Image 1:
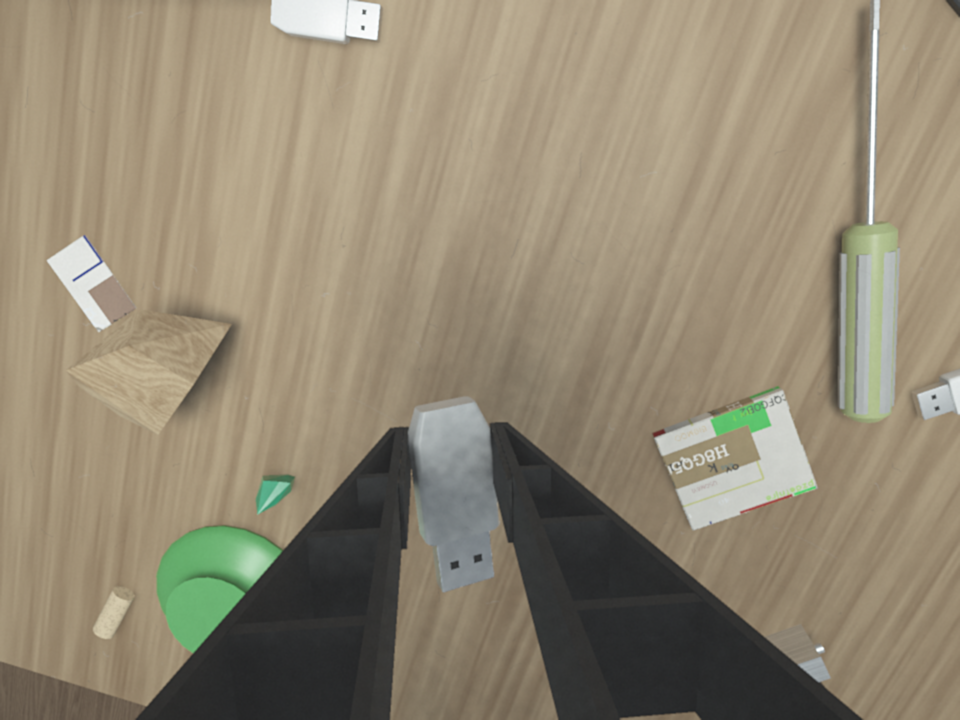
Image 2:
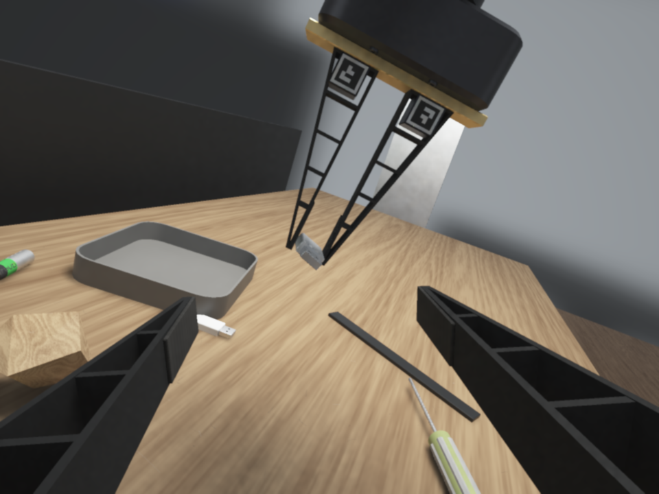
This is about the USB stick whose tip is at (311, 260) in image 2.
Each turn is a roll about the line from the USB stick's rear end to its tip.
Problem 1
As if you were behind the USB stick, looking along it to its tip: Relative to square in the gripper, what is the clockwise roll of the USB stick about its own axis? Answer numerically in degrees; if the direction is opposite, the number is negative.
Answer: -16
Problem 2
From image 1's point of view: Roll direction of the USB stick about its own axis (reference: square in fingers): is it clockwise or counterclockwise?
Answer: Counterclockwise
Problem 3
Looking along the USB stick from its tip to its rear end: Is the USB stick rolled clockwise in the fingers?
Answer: Yes
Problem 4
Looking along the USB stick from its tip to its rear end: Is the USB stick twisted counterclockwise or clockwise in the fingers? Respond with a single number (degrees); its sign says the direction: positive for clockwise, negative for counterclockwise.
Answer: 16
